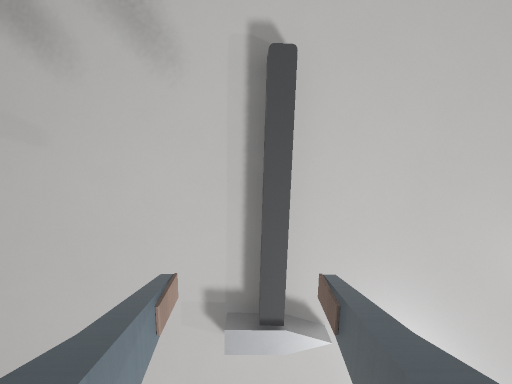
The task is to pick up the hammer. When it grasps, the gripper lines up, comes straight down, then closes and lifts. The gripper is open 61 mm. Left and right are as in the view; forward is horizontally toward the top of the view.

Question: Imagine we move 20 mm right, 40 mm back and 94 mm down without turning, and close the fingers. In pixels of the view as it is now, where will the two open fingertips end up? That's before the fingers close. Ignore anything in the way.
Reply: (236, 270) and (311, 270)

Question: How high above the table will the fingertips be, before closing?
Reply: 7 mm

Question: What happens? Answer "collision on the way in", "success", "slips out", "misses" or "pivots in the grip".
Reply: success

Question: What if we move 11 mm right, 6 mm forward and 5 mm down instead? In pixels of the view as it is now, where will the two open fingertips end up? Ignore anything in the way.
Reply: (205, 266) and (339, 267)

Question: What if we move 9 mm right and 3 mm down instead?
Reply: (199, 281) and (335, 281)
